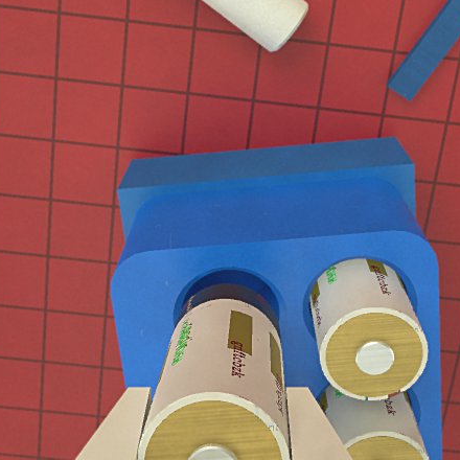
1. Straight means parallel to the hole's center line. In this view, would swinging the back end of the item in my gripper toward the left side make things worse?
Yes
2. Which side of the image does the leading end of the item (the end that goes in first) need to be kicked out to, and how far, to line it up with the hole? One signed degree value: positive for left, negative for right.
2°
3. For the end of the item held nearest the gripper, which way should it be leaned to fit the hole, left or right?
right
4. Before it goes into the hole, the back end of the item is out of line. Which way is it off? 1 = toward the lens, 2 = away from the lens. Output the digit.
1
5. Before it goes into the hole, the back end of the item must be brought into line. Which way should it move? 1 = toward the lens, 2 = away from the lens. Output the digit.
2
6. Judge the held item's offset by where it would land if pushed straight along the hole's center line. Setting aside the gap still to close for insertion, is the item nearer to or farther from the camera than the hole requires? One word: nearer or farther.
nearer
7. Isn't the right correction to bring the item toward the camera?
No
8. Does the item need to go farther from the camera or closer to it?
Farther from the camera, by 5.7 mm.
